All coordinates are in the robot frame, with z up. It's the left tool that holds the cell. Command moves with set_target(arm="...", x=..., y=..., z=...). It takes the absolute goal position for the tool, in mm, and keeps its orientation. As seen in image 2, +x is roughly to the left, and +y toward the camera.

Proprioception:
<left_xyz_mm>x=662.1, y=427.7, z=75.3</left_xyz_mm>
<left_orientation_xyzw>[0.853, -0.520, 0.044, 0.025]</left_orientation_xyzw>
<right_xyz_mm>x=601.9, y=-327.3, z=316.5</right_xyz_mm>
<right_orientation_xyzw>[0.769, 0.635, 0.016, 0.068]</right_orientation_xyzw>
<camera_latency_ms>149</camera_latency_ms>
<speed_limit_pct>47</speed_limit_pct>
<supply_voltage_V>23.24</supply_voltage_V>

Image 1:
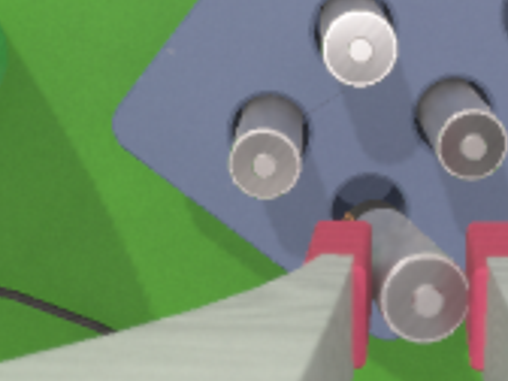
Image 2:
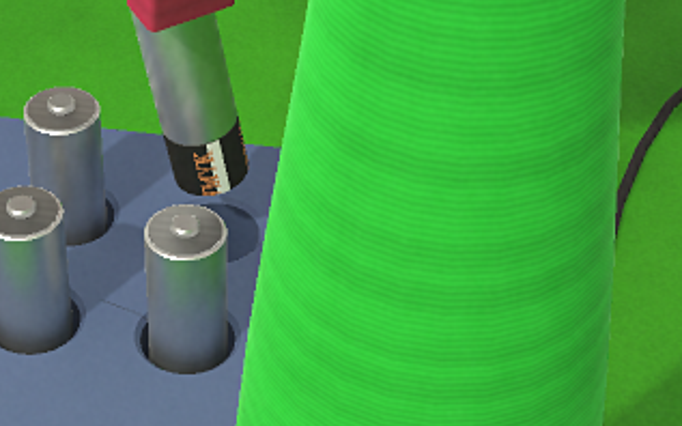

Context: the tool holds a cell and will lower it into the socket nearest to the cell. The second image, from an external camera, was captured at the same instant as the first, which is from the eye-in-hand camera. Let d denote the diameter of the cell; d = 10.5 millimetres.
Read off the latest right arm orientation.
[0.769, 0.635, 0.016, 0.068]
